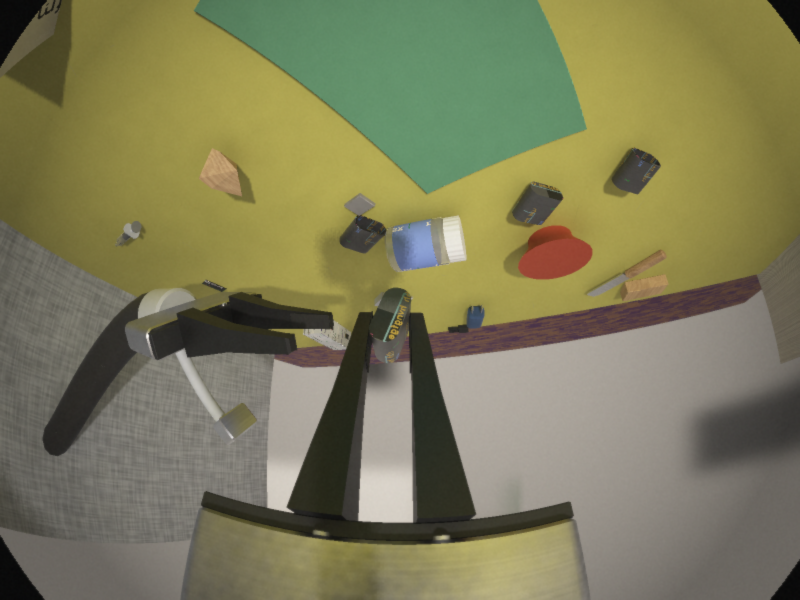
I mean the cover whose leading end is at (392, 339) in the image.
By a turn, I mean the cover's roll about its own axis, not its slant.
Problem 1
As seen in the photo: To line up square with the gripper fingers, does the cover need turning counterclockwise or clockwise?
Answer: counterclockwise

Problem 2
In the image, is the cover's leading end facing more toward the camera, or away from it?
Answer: away

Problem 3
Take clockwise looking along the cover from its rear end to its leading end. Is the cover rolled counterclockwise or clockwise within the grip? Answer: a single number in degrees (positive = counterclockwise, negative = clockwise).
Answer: -20

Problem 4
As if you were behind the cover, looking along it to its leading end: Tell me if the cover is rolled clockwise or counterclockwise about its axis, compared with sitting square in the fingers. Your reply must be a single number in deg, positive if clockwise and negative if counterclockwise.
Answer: 20
